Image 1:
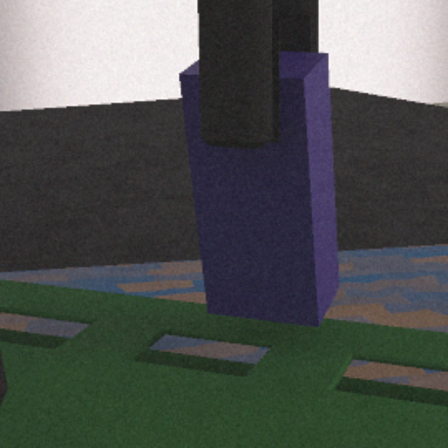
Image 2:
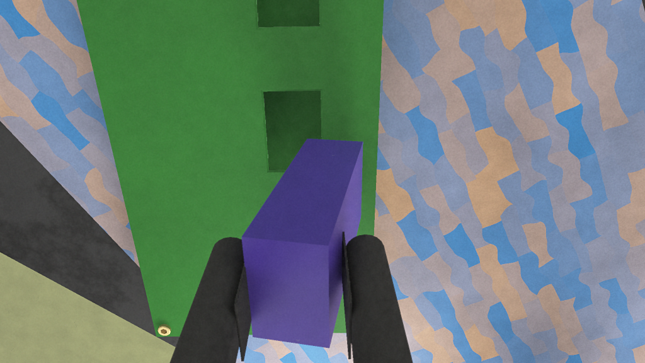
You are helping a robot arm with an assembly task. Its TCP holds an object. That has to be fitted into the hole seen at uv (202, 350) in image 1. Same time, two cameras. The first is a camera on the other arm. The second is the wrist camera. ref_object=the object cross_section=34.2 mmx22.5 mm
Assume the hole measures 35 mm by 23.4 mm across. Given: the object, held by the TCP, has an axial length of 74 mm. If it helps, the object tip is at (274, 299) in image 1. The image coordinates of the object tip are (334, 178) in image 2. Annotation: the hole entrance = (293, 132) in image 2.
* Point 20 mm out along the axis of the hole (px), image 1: (200, 285)
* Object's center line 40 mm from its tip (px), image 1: (264, 178)
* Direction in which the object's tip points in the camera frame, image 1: [0.07, 0.91, 0.41]
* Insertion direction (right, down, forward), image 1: [0.00, 0.98, 0.22]
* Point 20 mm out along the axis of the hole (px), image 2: (291, 149)
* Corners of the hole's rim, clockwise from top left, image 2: (263, 92), (320, 91), (321, 169), (268, 170)
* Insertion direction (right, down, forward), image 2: [-0.01, -0.43, 0.90]
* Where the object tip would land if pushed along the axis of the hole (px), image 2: (333, 167)
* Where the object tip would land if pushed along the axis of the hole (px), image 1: (274, 336)

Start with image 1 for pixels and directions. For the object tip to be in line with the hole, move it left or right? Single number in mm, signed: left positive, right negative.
21.6

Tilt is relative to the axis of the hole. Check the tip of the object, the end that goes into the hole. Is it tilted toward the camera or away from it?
Away from it

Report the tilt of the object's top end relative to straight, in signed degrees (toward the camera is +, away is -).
+11°

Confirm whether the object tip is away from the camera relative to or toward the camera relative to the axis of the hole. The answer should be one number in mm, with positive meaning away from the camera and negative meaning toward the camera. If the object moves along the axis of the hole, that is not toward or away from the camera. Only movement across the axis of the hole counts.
9.6

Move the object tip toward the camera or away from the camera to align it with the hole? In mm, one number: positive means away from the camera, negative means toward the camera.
-9.6

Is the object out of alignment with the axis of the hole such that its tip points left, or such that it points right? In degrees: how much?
Right, 4°

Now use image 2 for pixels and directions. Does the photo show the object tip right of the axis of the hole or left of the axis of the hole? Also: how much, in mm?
Right, 17.5 mm

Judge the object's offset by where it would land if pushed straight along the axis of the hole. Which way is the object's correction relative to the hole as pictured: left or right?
Left

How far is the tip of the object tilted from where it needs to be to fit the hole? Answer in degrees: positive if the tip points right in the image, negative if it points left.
+12°

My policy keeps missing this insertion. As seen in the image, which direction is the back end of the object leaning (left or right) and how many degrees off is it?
Left, 12 degrees
